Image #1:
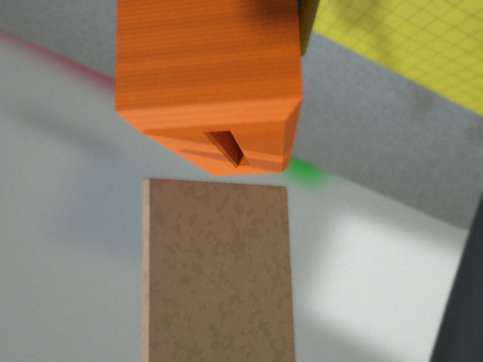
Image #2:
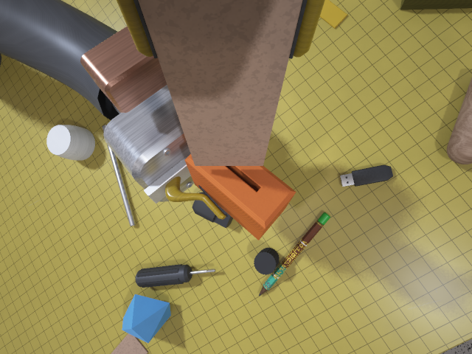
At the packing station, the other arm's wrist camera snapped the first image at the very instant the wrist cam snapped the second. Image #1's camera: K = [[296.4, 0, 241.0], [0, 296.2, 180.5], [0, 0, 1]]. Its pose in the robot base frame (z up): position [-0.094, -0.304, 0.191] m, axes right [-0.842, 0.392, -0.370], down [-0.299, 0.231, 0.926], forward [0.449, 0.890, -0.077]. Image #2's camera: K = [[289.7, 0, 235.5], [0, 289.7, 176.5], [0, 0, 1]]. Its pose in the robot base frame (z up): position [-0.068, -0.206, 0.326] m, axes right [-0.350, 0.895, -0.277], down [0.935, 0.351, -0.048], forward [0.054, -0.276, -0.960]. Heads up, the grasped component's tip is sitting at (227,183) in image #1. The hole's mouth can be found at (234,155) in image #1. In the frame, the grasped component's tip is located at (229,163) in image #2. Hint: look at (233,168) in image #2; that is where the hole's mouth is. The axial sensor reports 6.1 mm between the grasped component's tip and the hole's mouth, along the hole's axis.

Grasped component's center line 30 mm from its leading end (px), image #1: (231,340)
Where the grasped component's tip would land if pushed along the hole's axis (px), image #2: (229,168)
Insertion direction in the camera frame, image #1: [-0.03, -0.99, 0.11]
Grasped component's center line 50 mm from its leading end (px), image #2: (226,106)
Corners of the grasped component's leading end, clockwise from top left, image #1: (142,179), (149,177), (287,186), (279,187)
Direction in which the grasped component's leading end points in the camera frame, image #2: [0.00, 0.34, 0.94]
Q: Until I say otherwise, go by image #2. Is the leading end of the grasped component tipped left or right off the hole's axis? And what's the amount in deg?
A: 0°
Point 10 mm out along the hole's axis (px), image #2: (233,160)
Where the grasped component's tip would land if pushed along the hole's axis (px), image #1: (226,153)
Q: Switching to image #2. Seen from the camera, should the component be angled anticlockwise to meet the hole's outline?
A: No
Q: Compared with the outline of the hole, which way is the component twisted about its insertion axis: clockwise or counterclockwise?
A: It's twisted counterclockwise.
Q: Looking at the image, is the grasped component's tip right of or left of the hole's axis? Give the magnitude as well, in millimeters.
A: Left, 2.1 mm
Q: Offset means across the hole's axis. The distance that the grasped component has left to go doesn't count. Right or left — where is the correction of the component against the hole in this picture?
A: Right
